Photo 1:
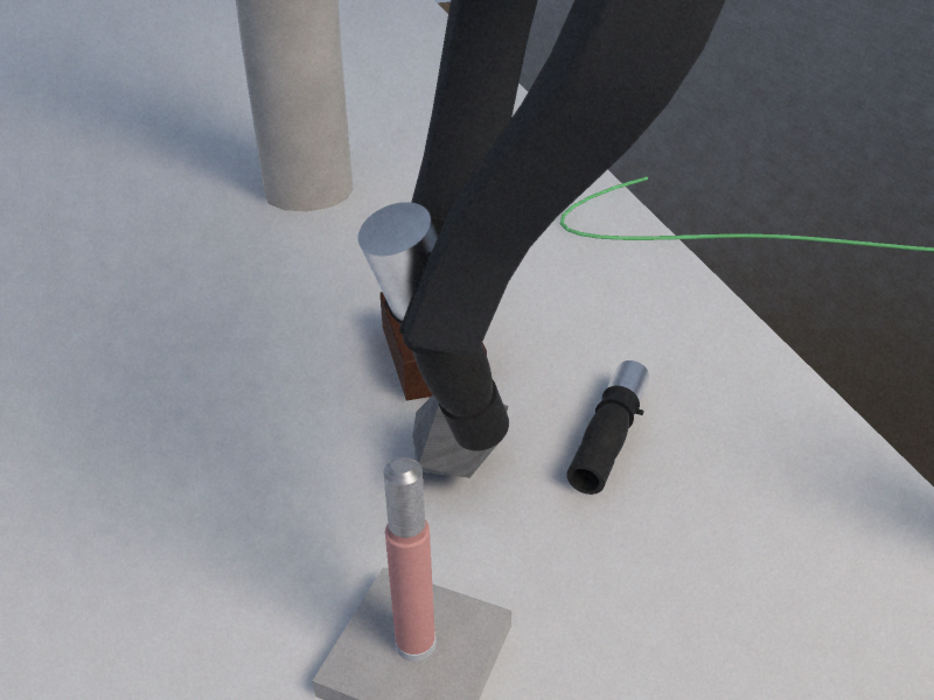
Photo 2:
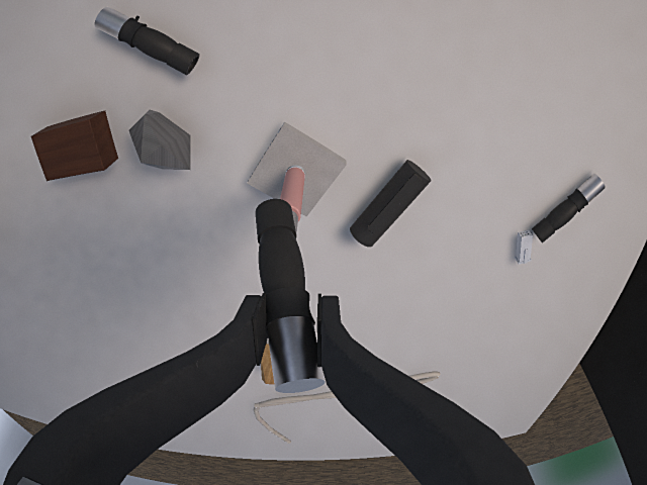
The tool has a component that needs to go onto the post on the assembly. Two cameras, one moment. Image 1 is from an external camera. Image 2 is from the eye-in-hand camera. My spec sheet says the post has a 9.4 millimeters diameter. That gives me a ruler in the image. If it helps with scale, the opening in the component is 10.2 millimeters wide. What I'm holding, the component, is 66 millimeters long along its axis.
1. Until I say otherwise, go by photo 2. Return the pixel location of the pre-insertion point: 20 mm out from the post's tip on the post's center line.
[279, 274]
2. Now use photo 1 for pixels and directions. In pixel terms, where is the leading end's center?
[481, 426]
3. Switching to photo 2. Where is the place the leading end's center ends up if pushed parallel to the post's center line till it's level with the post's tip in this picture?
[275, 202]
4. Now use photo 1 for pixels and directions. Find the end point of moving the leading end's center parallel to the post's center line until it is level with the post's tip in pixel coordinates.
[481, 447]
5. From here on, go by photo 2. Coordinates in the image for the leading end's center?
[273, 211]
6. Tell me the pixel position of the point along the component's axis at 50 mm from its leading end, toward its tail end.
[291, 335]
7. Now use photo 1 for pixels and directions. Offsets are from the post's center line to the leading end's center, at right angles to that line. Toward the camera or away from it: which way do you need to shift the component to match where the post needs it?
Toward
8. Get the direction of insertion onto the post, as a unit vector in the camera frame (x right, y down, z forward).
[0.02, 0.81, 0.58]
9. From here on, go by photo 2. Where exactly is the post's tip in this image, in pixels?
[284, 243]
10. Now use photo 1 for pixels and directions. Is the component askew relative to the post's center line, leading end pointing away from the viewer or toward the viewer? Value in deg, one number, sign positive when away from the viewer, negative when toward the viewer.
14
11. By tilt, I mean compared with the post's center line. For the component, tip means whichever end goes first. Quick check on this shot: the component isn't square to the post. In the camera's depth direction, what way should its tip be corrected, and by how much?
Toward the camera, 14°
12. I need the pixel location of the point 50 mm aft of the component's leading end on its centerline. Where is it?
[419, 287]
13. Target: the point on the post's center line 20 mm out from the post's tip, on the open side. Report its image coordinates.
[397, 400]
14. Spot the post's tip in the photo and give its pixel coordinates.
[402, 465]
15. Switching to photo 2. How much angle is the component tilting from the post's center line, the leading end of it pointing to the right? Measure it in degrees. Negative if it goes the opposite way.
-14
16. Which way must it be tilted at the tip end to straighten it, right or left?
right
